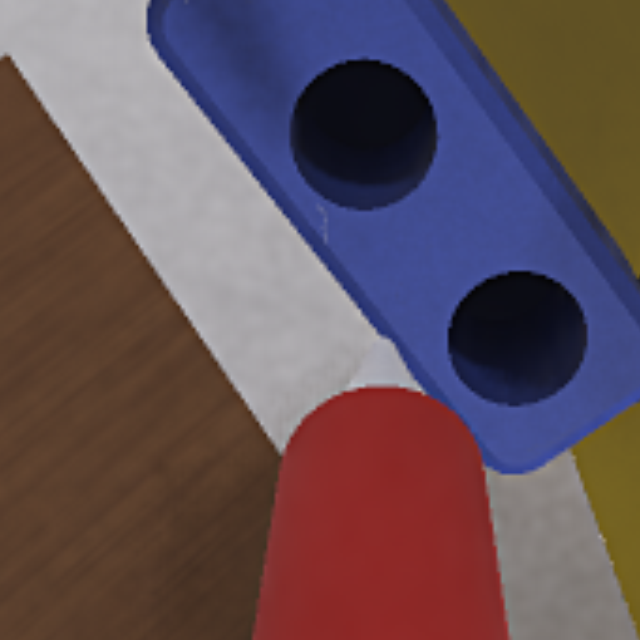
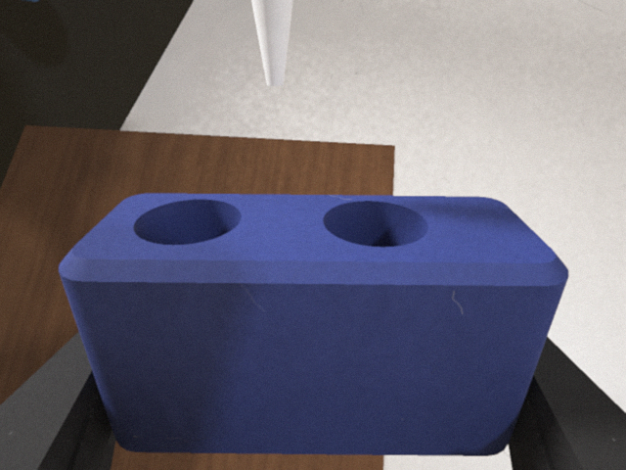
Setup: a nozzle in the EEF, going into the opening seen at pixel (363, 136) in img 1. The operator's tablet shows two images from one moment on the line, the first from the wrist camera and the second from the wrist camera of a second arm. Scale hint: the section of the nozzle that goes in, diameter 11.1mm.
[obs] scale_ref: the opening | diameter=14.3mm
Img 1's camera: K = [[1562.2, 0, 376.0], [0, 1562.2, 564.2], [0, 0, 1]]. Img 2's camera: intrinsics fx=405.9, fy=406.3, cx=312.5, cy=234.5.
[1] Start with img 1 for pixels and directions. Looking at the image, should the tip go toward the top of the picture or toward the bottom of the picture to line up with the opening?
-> up

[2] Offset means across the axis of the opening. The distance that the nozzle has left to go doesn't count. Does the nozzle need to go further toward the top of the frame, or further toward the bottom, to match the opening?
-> Further toward the top

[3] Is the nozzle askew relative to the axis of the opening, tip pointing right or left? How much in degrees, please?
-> 0.0°

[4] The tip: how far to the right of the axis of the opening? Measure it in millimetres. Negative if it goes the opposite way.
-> 1.9
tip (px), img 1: (382, 349)
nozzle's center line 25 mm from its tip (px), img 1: (382, 450)
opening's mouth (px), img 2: (374, 221)
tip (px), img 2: (275, 84)
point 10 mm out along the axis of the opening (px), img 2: (381, 149)
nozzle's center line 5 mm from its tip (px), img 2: (273, 44)
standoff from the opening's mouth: 16.5 mm
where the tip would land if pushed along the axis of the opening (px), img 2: (279, 197)
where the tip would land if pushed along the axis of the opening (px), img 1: (383, 298)

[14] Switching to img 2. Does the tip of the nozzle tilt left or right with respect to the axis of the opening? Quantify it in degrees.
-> 0.0°
